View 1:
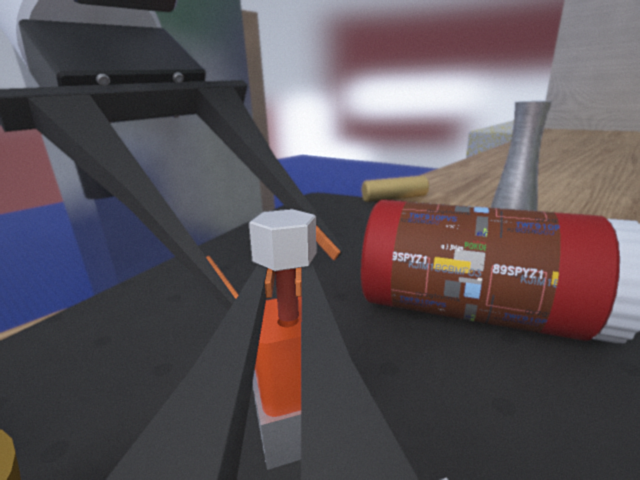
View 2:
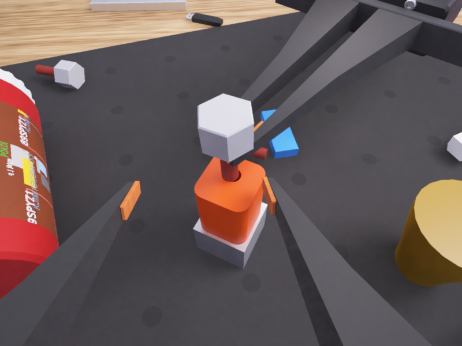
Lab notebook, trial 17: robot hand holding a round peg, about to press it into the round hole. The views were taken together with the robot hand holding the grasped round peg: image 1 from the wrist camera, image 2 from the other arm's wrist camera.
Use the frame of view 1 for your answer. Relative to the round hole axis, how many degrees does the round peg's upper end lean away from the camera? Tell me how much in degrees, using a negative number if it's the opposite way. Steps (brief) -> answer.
If it were straight, the round peg would be seen about 56° from end-on
It's seen about 58° from end-on
Its upper end leans 58 - 56 = 2° farther from the camera, so its tip points closer to the camera
Final answer: 2

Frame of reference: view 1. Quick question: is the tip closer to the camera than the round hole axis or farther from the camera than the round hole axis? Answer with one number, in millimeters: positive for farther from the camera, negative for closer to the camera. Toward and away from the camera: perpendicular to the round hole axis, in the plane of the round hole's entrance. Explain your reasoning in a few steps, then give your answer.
View 1: tip at x=288, y=315, round hole at x=287, y=321
View 2: tip at x=230, y=174, round hole at x=232, y=174
Let g be the gap along the axis, d the offset away from view 1's camera, and s the offset to the right in view 1
s ≈ 0.4 mm
In view 1 it looks 1.8 mm out along the axis: 0.82 g + 0.57 d = 1.8
In view 2 it looks 0.0 mm out along the axis: 0.59 g - 0.66 d + 0.48 s = 0.0
Solving: g = 1.2 mm, d = 1.4 mm
Final answer: 1.4
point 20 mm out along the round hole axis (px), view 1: x=283, y=268
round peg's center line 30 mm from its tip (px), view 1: x=284, y=232
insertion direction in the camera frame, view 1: [0.04, 0.92, 0.39]
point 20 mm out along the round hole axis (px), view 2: x=232, y=143
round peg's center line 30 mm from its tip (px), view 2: x=225, y=123
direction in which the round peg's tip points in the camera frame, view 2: [0.05, 0.58, 0.81]
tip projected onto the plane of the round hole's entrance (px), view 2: x=230, y=176
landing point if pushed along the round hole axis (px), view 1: x=288, y=318
